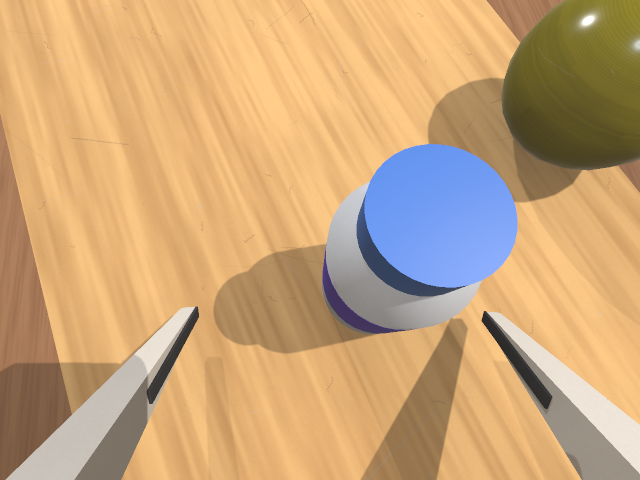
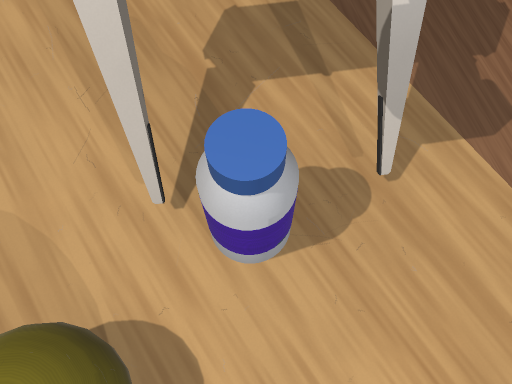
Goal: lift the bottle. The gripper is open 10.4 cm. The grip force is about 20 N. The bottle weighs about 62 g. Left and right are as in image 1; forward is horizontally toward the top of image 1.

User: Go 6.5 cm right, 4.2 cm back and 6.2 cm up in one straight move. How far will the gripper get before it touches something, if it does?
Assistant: All the way
